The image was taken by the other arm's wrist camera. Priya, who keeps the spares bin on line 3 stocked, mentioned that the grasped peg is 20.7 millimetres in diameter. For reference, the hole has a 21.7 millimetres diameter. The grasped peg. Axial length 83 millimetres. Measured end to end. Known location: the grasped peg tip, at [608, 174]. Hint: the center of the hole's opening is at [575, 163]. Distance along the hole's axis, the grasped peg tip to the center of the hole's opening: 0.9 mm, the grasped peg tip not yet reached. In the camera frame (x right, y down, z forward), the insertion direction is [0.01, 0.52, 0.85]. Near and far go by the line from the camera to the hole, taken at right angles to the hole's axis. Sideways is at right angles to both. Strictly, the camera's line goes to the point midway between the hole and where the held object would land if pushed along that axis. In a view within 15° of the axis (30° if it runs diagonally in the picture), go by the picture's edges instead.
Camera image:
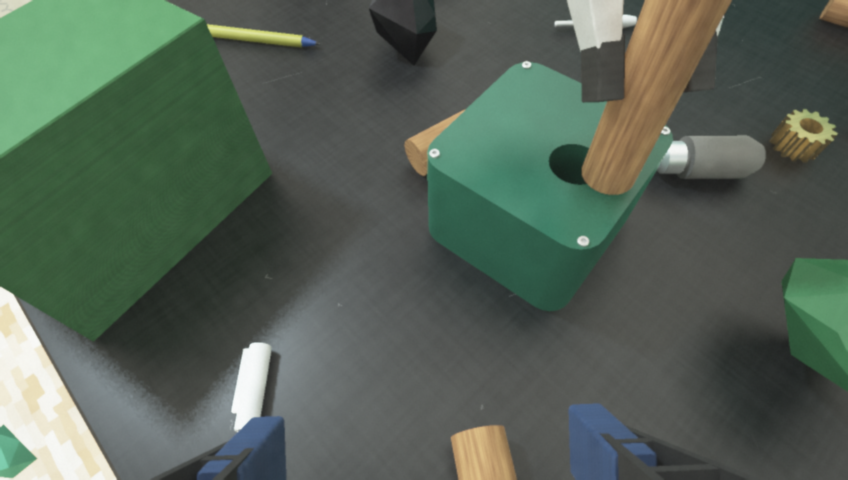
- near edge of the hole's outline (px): [567, 182]
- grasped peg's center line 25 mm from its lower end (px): [629, 127]
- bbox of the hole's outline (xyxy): [548, 143, 602, 184]
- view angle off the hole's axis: 44 deg
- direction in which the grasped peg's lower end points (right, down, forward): [0.01, 0.54, 0.84]
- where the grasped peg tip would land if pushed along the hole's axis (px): [607, 175]
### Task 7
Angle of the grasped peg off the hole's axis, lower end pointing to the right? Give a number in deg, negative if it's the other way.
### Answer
+1
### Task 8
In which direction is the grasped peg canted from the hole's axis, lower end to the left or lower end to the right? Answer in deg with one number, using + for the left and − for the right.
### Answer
-1
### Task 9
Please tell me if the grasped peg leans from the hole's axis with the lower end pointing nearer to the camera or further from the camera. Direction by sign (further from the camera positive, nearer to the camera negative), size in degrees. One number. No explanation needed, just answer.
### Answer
-1
